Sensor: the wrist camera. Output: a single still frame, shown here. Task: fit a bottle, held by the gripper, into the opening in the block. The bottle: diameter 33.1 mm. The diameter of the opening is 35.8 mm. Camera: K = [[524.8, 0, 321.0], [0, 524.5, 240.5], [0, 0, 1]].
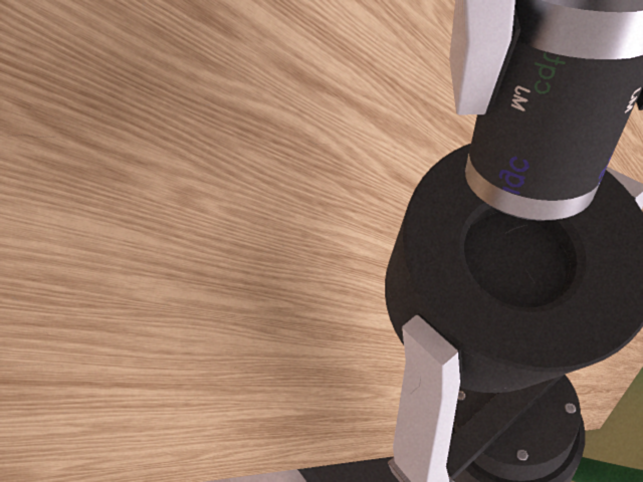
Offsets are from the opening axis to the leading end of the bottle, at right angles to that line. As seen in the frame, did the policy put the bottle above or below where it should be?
Above
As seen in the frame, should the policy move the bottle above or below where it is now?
Below
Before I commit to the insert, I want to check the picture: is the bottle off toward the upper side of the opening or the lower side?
It's off toward the upper side in the picture.
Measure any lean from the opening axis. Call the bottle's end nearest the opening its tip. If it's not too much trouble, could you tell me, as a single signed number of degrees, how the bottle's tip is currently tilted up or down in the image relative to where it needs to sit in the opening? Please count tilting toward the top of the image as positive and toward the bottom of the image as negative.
-23°
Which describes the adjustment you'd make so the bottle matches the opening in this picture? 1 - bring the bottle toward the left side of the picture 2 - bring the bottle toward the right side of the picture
2
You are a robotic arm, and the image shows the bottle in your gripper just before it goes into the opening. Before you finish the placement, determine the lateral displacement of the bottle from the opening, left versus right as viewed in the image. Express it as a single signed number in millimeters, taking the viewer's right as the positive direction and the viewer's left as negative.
-8.0 mm
